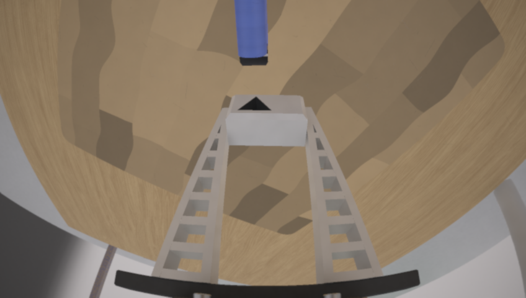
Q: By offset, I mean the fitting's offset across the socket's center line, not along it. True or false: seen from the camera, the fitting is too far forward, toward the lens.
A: False
